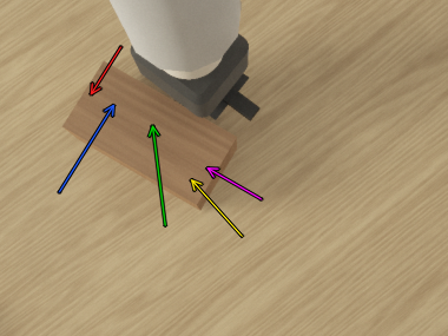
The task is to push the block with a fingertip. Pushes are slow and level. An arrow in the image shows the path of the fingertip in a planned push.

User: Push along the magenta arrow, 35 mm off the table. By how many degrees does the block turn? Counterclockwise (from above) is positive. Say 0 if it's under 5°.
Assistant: 0
